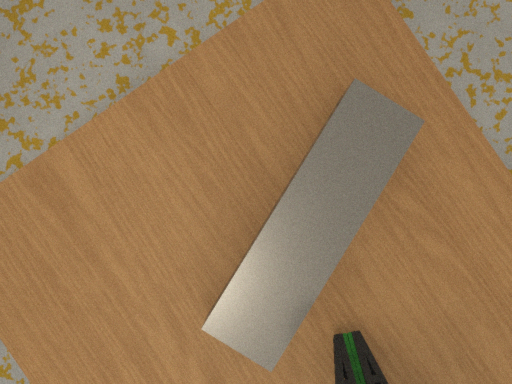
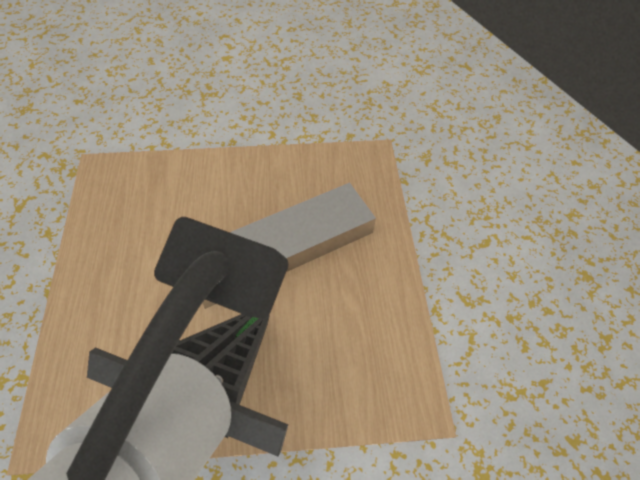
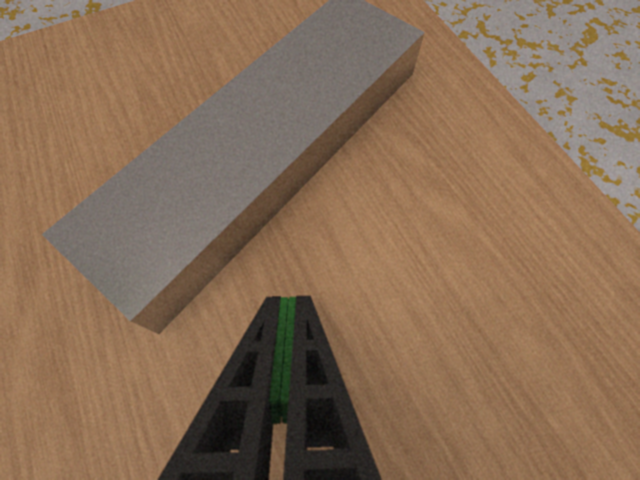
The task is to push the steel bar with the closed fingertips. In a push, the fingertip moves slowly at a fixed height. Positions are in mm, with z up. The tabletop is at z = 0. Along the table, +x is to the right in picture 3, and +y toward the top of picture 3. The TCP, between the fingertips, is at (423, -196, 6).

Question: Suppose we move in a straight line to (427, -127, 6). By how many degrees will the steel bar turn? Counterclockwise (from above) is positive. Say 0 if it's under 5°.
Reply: 8

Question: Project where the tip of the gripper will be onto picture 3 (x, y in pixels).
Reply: (306, 128)
